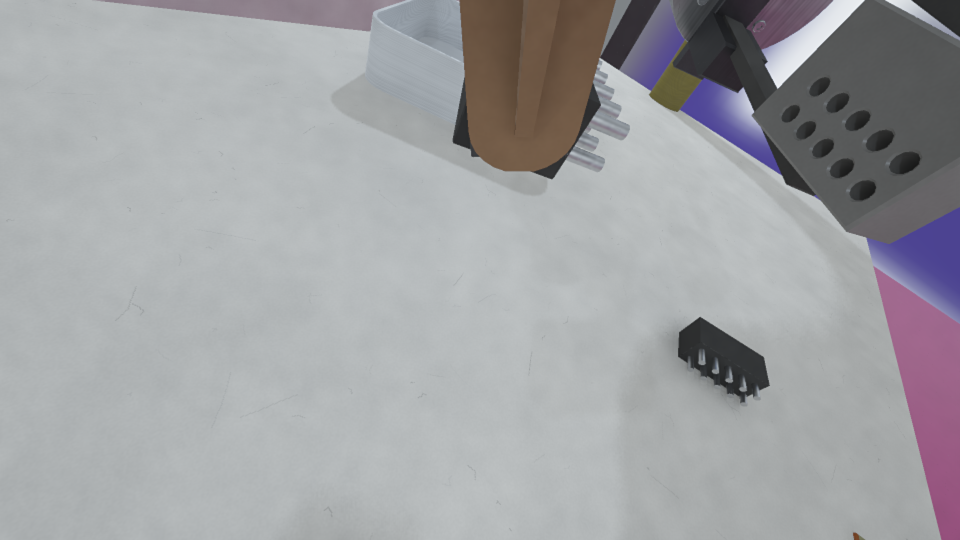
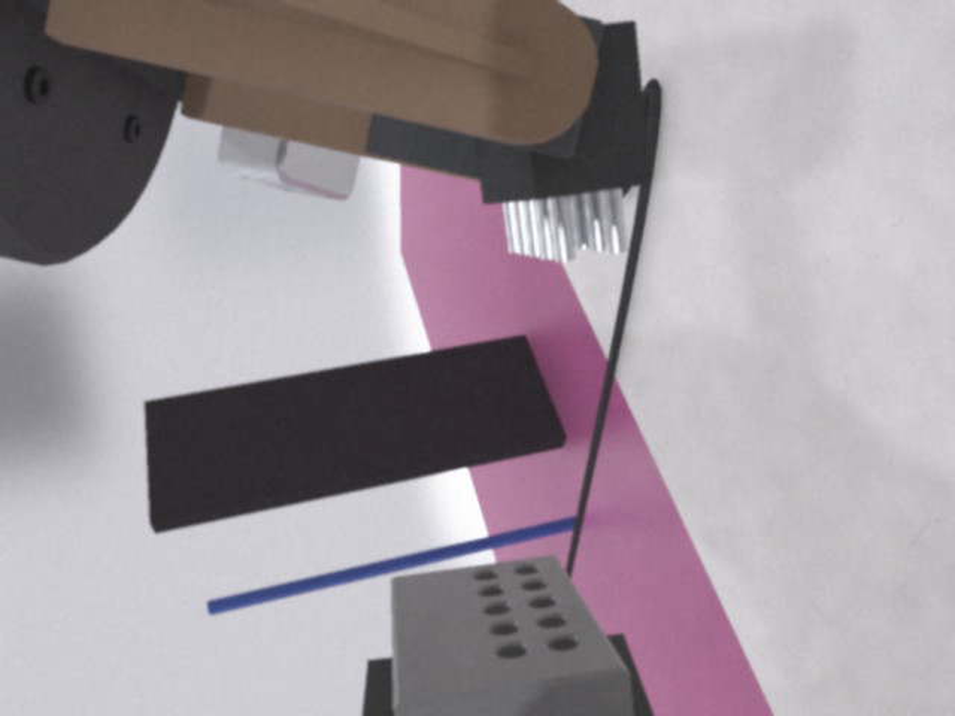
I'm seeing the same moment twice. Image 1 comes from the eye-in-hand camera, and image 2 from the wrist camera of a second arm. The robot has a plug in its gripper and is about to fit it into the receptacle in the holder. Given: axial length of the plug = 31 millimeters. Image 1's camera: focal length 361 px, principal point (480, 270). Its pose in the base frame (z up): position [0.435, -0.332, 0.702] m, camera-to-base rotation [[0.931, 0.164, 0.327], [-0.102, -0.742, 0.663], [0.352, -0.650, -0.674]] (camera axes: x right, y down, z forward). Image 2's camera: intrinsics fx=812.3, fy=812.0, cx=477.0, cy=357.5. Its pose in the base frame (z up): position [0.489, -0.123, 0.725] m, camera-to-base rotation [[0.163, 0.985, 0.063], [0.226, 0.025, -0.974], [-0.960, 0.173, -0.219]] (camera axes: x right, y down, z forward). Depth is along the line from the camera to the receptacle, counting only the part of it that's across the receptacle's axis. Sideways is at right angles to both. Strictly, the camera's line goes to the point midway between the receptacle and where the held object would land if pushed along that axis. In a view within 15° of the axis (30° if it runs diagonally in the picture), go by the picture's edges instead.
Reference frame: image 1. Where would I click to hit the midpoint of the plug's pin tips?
(599, 112)

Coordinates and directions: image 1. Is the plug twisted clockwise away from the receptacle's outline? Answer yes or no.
No

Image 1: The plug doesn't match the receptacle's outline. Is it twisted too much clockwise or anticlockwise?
anticlockwise

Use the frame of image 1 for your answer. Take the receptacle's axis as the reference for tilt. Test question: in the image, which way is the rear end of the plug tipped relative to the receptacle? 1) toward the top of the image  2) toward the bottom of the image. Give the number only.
1

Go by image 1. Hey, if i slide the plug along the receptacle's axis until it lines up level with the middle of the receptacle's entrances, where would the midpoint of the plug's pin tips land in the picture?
(788, 173)

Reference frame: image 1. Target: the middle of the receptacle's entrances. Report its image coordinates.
(838, 134)

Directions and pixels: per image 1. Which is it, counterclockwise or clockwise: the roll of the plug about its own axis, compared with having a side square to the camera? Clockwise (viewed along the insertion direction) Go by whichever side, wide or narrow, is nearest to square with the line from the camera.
clockwise

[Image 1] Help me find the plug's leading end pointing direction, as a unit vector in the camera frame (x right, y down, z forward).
[0.93, 0.27, 0.24]

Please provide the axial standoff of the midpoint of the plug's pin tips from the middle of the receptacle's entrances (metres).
0.0598

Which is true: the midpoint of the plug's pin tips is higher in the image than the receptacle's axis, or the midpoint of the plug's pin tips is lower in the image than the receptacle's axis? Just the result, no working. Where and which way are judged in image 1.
lower

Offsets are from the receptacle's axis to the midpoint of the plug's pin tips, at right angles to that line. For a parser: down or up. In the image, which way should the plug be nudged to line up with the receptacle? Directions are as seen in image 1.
up

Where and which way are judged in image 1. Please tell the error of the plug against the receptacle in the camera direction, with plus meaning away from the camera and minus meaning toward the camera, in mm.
+4.6 mm

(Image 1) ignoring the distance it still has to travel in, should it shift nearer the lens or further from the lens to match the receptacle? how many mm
nearer the lens, 4.6 mm

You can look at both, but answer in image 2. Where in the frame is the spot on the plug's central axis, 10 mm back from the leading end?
(554, 191)

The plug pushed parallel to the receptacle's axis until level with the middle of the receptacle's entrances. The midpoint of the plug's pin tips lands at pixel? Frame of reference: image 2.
(592, 595)

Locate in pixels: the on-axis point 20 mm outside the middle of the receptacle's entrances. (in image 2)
(509, 492)

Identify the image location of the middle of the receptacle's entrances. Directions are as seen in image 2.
(520, 604)

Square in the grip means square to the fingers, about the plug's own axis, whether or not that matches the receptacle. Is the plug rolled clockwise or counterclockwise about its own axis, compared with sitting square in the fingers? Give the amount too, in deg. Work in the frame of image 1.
7 degrees counterclockwise

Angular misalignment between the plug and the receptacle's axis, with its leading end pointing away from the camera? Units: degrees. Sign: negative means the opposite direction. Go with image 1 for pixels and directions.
-4

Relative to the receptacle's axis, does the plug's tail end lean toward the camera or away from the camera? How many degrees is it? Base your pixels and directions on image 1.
4 degrees away

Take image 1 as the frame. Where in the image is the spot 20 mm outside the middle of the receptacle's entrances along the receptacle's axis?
(777, 111)

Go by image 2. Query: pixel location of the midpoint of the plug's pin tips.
(561, 251)

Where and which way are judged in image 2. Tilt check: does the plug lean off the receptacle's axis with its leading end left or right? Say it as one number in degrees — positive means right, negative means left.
2

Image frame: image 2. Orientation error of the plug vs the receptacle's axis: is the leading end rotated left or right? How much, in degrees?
2 degrees right

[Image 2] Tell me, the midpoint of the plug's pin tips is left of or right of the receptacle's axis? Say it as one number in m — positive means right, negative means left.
0.0126

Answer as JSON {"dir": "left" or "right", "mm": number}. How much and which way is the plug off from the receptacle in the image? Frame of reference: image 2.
{"dir": "right", "mm": 12.6}

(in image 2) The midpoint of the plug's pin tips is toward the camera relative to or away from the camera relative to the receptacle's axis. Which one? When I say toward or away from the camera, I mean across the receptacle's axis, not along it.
away

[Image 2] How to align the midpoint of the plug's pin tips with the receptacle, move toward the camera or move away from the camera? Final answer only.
toward
